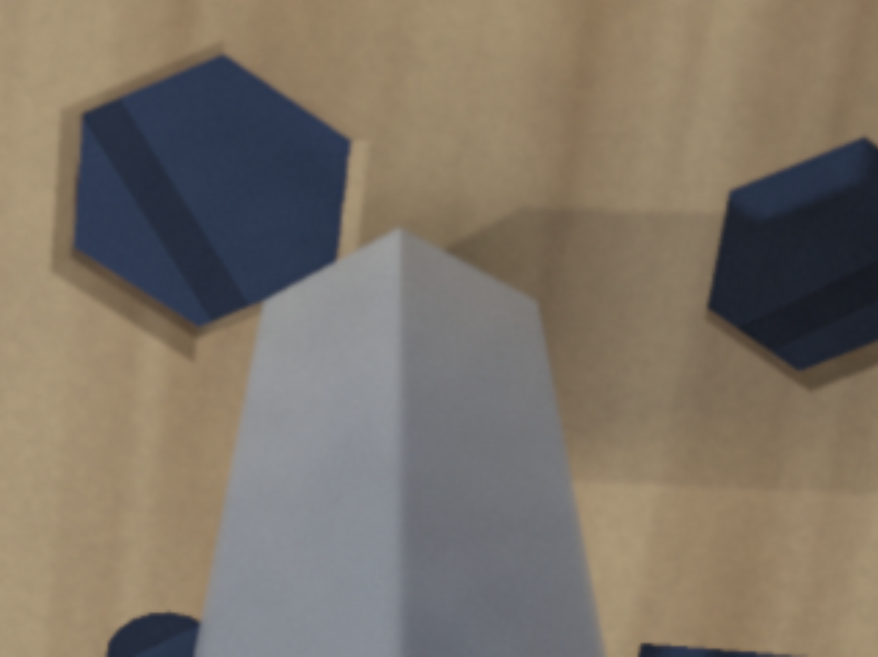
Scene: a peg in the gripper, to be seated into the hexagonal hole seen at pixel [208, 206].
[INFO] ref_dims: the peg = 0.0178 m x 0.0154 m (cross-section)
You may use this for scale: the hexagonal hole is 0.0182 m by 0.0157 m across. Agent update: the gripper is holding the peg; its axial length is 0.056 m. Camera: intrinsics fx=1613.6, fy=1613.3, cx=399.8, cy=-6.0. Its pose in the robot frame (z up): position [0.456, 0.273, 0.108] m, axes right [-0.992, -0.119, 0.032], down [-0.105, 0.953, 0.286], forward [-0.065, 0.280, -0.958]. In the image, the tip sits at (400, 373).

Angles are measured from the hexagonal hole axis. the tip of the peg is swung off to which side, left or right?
right

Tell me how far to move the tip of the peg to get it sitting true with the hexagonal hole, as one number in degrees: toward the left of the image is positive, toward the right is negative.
2°
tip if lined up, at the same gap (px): (202, 236)

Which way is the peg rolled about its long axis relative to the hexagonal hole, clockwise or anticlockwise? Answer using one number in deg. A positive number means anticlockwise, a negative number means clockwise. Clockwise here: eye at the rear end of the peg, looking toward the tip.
+7

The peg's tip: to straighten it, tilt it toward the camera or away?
Toward, by 3°.

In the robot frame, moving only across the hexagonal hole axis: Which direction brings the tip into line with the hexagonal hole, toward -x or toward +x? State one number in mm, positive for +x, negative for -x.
+11.9
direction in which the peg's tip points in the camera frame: [0.00, -0.24, 0.97]

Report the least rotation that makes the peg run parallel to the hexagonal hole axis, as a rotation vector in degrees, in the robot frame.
[-2, -2, 0]

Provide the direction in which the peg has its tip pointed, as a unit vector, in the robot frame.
[-0.04, 0.04, -1.00]

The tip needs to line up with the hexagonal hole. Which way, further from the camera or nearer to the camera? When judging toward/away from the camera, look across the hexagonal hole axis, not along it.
nearer

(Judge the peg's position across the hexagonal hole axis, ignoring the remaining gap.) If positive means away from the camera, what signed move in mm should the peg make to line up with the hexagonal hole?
-8.0 mm

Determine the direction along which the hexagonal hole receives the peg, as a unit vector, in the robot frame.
[0.00, 0.00, -1.00]
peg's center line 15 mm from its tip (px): (400, 519)
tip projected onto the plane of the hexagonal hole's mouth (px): (398, 339)
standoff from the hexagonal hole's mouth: 4.0 mm
